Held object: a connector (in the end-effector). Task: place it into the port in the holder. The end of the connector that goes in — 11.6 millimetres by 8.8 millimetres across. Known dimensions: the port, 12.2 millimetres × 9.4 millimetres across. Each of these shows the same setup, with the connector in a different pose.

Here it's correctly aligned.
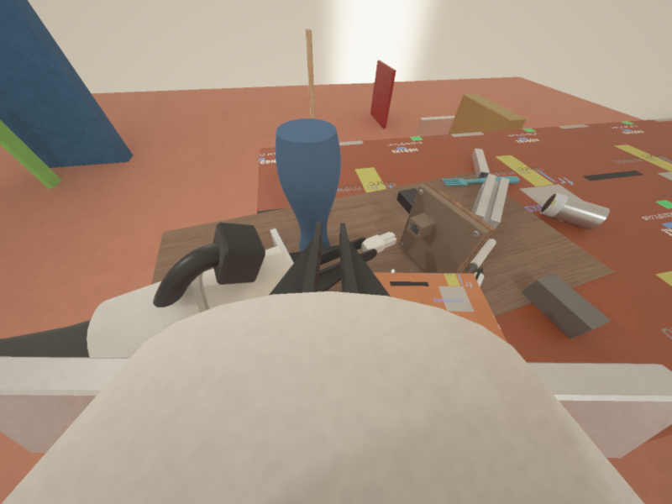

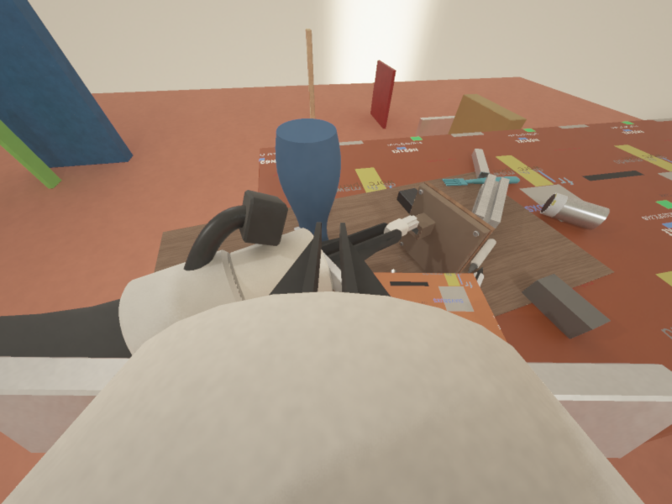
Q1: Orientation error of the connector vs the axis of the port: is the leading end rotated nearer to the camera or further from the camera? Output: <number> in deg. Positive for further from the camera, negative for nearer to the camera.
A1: +3
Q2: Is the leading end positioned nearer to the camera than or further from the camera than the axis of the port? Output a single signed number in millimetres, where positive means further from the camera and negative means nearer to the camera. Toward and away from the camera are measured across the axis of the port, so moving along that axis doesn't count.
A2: -10.4
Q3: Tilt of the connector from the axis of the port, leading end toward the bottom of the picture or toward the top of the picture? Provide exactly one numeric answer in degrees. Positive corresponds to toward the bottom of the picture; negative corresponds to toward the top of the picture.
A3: -3
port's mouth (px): (413, 228)
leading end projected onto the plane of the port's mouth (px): (417, 219)

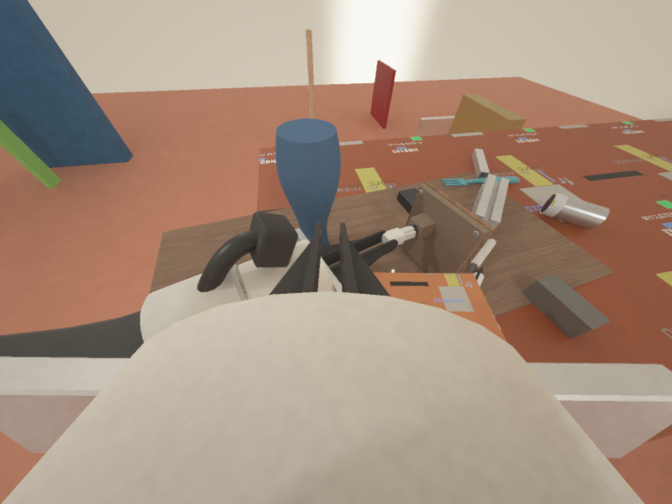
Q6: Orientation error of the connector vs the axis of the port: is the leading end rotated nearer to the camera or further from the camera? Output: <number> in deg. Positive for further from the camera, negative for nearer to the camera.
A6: +1
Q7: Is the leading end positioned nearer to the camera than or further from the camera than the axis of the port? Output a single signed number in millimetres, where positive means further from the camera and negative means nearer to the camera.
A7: +0.7
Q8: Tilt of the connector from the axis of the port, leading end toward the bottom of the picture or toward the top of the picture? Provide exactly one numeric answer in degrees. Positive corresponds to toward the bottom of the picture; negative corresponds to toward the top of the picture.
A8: +3
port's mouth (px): (413, 228)
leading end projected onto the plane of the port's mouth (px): (414, 230)

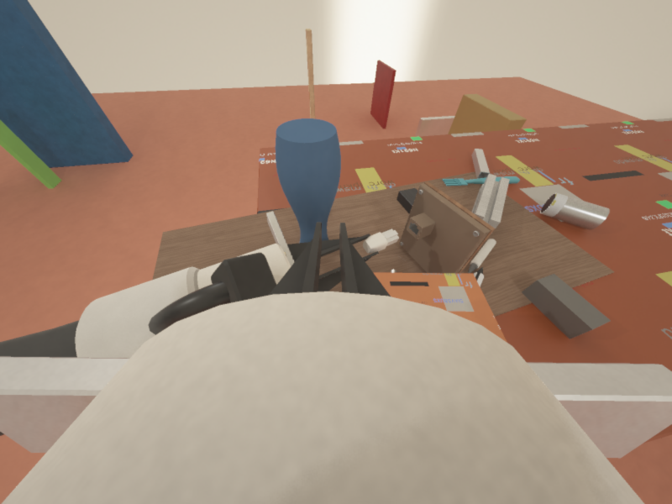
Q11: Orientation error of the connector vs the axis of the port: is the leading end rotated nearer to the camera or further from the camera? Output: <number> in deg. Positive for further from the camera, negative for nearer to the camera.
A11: +2
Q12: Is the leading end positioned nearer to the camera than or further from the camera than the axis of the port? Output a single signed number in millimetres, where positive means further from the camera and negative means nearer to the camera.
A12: -6.4
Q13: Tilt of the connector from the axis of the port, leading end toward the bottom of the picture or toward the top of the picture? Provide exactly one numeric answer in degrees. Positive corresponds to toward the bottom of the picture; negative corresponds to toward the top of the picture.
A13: -1
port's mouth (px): (413, 228)
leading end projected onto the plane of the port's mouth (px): (417, 226)

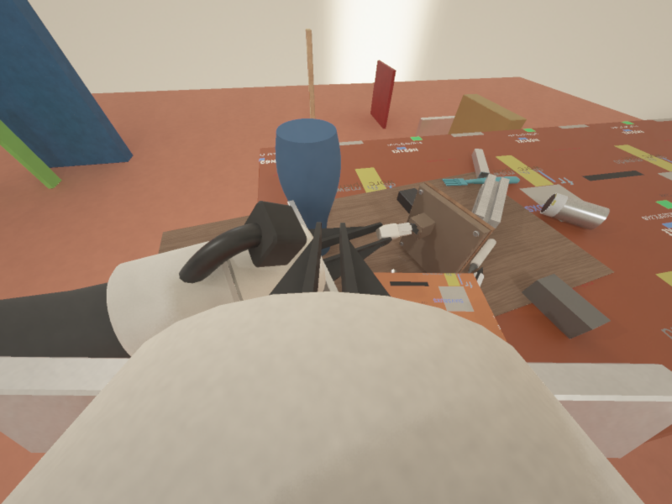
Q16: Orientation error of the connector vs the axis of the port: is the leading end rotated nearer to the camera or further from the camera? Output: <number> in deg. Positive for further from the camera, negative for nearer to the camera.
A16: -4
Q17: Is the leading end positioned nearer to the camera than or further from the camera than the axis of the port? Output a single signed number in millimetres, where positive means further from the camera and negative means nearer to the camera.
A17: -3.6
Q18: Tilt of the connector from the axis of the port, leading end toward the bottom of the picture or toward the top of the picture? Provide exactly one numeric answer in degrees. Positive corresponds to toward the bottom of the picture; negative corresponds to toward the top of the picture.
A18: +11
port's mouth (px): (413, 228)
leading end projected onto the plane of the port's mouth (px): (415, 226)

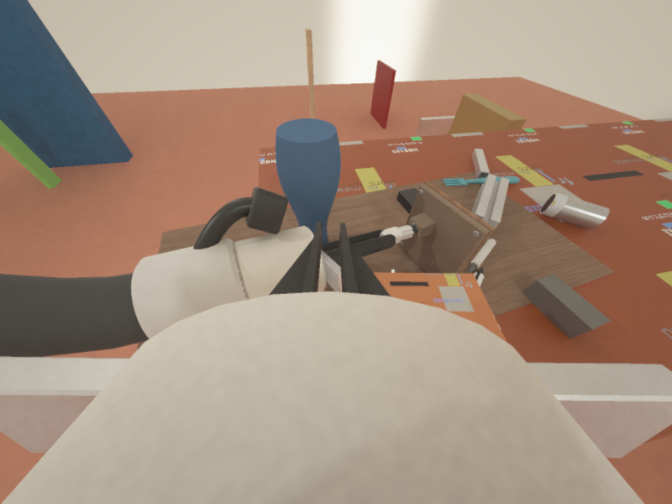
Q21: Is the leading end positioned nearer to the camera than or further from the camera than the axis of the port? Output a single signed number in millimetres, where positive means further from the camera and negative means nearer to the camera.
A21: +3.2
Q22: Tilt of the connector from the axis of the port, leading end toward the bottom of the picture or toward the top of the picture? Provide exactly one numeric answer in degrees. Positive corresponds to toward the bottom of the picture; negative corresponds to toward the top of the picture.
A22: +5
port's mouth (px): (413, 228)
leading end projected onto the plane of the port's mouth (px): (412, 230)

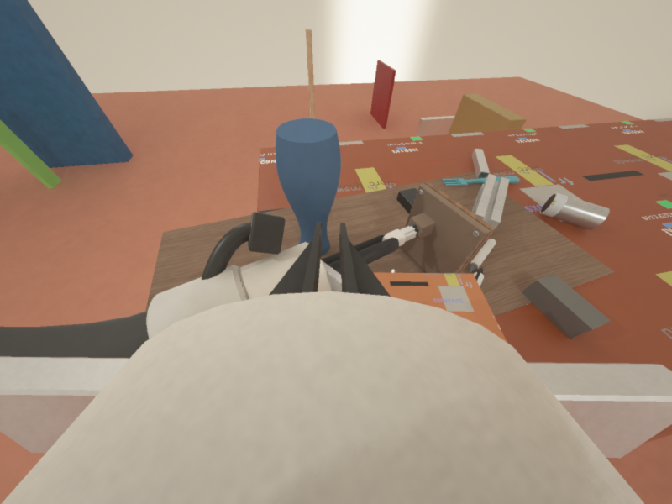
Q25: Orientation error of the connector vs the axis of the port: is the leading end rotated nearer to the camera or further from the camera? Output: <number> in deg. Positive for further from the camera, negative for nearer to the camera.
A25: -2
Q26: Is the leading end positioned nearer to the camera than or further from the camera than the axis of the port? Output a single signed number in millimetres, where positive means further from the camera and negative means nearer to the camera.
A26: +0.7
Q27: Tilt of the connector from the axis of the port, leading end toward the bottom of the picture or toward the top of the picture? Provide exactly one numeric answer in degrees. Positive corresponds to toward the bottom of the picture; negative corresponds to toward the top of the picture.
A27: -1
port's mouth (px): (413, 228)
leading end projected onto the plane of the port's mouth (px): (414, 230)
